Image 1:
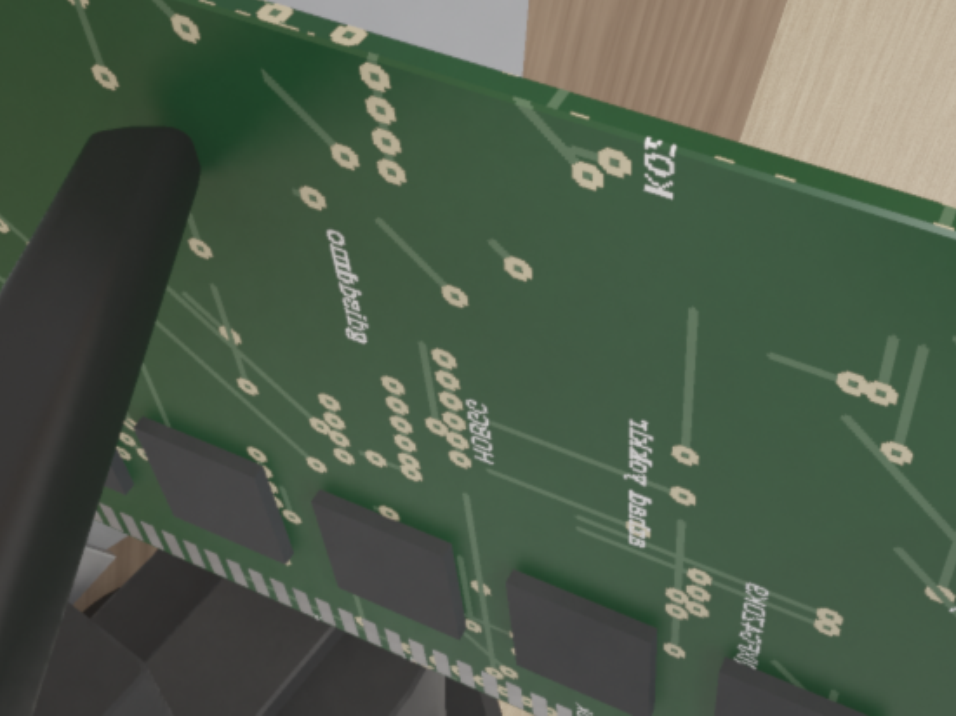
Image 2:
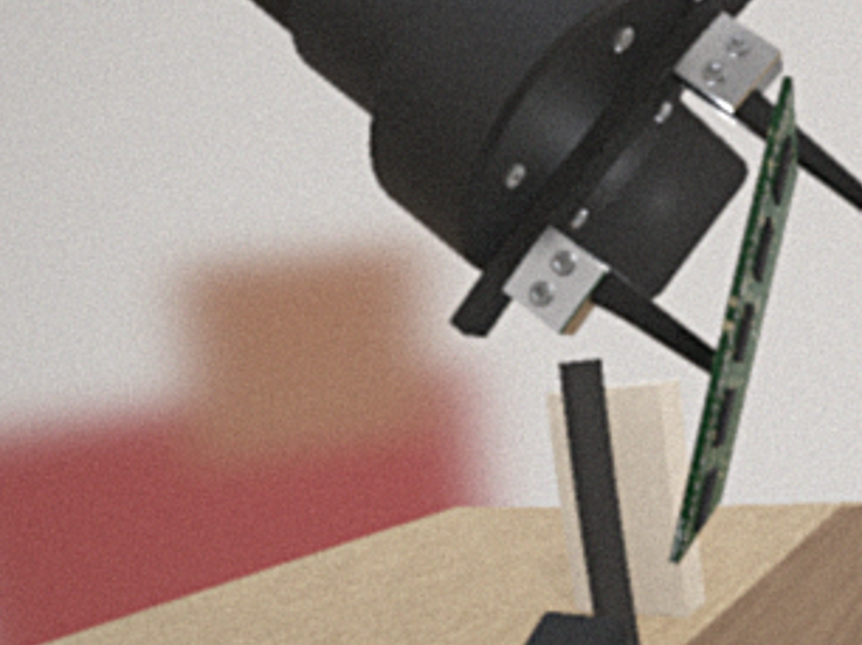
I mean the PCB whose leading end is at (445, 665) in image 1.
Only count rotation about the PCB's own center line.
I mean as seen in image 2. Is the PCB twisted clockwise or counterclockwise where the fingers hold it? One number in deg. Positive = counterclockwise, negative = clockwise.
+24.6
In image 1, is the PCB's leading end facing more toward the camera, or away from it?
Away
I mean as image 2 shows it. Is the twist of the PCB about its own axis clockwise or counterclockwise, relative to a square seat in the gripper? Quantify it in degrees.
Counterclockwise, 24.6°
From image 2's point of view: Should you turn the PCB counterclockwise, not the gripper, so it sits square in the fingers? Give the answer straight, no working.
No
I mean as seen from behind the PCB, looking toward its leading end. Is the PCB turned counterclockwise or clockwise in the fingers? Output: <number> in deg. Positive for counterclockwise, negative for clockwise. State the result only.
-24.6
